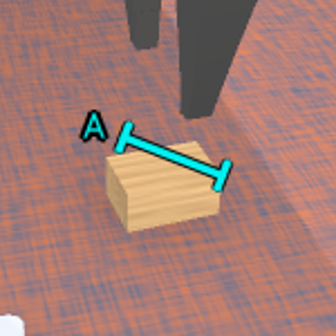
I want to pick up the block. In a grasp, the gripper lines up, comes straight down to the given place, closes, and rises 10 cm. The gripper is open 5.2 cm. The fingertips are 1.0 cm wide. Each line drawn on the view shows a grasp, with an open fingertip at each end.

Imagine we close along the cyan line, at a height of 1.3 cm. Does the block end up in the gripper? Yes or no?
No
